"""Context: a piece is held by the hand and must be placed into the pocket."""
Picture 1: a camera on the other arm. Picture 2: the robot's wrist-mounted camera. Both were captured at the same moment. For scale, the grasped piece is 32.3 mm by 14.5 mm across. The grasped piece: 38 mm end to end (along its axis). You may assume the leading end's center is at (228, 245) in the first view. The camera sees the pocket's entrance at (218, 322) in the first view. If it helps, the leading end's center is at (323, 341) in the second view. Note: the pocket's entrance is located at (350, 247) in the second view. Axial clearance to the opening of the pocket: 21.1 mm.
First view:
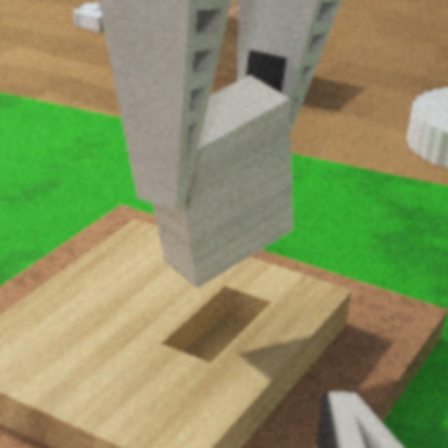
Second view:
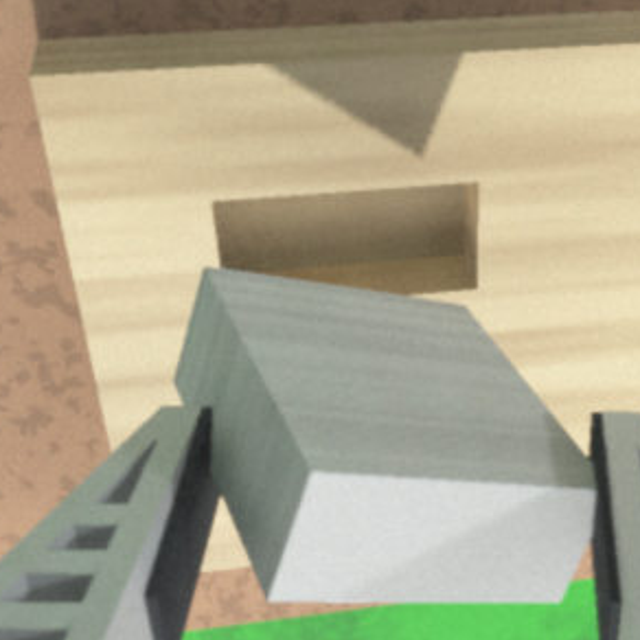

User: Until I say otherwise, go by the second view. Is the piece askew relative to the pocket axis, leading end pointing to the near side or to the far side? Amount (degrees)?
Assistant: Near side, 1°
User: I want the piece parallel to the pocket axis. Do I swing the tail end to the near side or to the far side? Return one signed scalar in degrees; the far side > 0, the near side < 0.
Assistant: -1
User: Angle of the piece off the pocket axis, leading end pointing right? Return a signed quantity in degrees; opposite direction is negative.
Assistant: -12
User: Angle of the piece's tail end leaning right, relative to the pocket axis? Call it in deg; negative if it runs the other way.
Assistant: +12
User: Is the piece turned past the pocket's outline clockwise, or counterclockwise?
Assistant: clockwise
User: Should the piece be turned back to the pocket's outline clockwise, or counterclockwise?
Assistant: counterclockwise
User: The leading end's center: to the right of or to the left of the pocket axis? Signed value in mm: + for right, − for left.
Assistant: -5.5
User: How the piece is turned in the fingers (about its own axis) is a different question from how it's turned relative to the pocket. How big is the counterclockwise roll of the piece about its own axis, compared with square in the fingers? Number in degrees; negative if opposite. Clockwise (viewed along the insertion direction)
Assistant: -21
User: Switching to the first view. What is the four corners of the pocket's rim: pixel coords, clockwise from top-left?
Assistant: (160, 343), (224, 285), (272, 301), (210, 363)
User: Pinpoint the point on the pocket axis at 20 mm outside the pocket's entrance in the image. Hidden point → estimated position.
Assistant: (219, 258)
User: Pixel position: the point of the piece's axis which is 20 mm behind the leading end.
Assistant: (222, 182)
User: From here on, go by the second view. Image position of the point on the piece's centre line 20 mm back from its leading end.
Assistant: (382, 436)
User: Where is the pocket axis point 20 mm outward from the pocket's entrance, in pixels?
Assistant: (369, 328)
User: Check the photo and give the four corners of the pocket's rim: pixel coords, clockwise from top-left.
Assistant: (210, 201), (478, 181), (477, 289), (225, 311)
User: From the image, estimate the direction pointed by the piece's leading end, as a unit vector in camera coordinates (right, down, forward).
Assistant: [-0.41, -0.57, 0.71]
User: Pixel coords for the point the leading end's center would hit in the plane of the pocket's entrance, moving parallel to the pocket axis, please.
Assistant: (308, 253)
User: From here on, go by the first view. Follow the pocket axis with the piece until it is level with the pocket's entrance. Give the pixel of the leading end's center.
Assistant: (226, 312)
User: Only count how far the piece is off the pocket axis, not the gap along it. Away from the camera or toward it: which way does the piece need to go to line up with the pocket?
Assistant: toward
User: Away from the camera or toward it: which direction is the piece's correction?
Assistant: Toward the camera.
